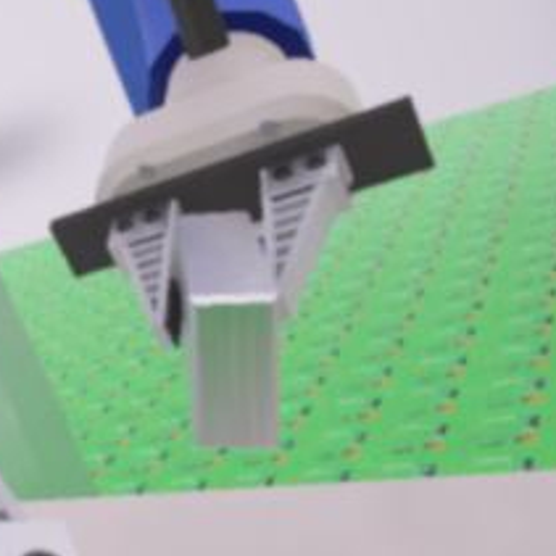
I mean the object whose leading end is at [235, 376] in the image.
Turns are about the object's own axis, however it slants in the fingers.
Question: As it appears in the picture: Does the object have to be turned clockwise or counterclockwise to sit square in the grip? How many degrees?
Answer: Counterclockwise, 18.8°
